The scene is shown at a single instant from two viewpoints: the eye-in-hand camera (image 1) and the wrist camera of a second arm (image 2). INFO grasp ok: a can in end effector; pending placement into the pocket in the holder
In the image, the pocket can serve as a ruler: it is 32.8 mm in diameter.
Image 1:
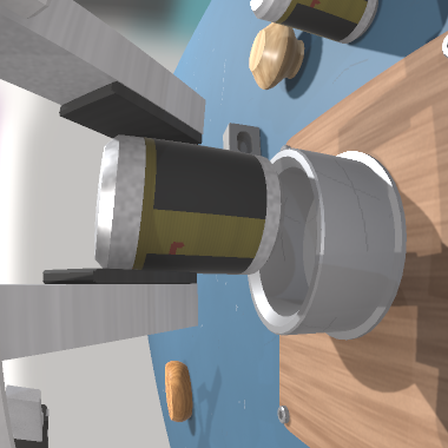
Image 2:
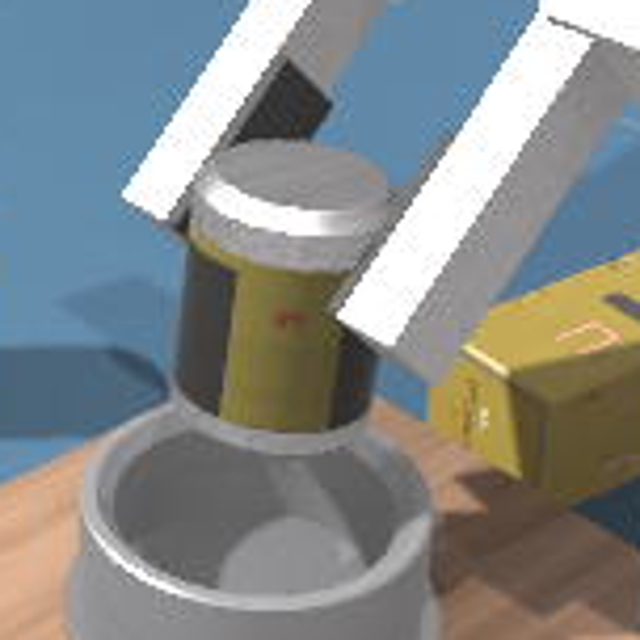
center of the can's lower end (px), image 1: (259, 216)
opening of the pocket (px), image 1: (275, 240)
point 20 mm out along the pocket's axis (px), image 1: (183, 236)
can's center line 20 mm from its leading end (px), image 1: (159, 206)
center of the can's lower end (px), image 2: (267, 416)
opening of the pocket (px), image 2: (254, 492)
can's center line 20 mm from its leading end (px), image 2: (288, 263)
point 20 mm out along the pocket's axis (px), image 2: (262, 347)
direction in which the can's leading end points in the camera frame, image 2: [-0.06, 0.91, 0.41]
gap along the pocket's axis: 5.9 mm
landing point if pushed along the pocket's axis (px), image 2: (265, 456)
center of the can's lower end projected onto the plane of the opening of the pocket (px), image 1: (286, 218)
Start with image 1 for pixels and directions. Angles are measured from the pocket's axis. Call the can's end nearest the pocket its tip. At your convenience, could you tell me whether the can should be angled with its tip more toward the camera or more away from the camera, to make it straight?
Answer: Toward
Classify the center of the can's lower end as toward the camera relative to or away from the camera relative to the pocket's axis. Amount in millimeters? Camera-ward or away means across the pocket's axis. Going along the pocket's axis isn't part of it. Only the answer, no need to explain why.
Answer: toward, 5.1 mm
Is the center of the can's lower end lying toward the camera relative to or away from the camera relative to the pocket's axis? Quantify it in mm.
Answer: toward, 5.1 mm
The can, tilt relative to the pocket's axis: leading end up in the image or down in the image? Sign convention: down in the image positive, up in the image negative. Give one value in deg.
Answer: 1
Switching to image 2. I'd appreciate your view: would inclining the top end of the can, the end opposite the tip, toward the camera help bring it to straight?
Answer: Yes
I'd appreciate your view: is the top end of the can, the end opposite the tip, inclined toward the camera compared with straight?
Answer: No
